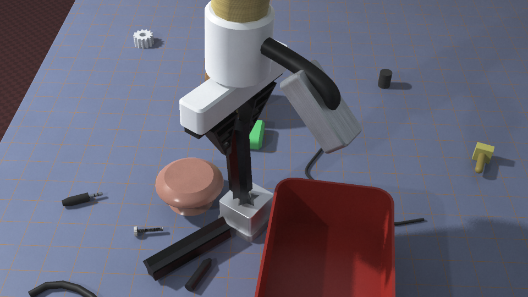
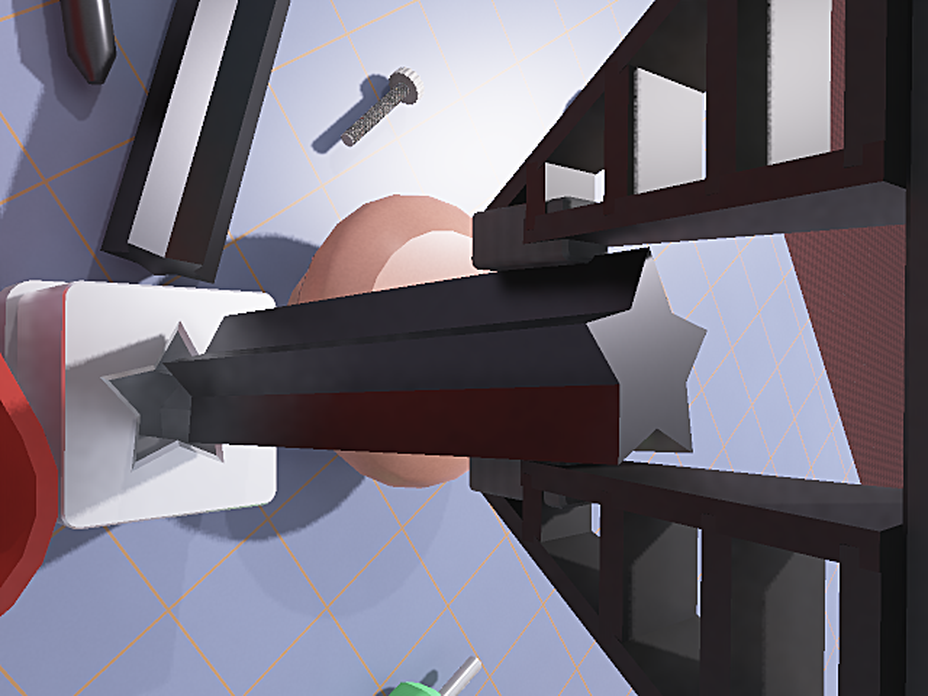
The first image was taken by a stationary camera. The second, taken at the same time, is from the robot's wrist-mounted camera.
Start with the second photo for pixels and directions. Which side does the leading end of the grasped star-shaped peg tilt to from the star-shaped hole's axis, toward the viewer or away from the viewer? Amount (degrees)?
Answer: toward, 2°
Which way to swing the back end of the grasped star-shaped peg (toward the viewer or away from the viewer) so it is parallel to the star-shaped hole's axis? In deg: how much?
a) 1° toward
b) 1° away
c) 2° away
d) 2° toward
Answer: d
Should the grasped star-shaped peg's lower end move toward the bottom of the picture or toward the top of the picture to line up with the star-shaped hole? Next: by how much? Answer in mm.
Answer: down, 3 mm
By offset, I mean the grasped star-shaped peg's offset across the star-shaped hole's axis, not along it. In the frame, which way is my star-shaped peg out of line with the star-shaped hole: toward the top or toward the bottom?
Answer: top
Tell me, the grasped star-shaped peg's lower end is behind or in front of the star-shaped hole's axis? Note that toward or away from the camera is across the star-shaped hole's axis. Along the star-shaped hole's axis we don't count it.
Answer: behind
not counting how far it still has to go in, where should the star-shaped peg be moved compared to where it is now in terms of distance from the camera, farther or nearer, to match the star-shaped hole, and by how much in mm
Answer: nearer, 5 mm
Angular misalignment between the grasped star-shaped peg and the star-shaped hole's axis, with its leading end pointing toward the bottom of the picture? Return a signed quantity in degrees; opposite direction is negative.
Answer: 2
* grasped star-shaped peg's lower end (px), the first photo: [240, 191]
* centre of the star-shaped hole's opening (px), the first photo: [246, 197]
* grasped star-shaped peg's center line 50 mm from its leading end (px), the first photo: [237, 154]
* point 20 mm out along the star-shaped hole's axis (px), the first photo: [246, 183]
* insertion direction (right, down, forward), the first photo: [-0.02, 0.73, 0.68]
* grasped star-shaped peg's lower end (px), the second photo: [225, 384]
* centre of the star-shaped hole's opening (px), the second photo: [179, 401]
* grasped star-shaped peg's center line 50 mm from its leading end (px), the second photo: [419, 374]
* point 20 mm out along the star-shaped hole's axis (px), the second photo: [235, 404]
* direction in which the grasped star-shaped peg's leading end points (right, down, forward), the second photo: [-0.71, 0.06, 0.70]
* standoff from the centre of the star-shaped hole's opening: 7 mm
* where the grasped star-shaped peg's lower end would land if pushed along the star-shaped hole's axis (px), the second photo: [205, 383]
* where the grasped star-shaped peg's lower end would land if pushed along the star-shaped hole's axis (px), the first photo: [240, 197]
